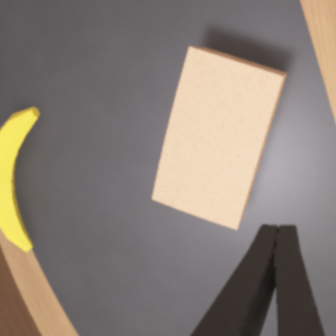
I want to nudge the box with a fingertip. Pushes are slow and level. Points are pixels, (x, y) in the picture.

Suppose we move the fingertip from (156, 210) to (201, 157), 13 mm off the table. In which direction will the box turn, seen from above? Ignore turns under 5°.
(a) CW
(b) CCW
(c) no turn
c
